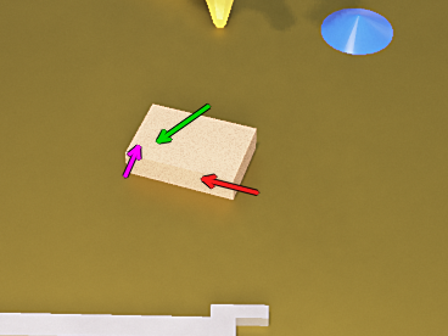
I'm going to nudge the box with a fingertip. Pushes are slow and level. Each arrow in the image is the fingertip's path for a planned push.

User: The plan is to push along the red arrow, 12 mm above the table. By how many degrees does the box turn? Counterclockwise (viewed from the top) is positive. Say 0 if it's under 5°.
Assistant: -24
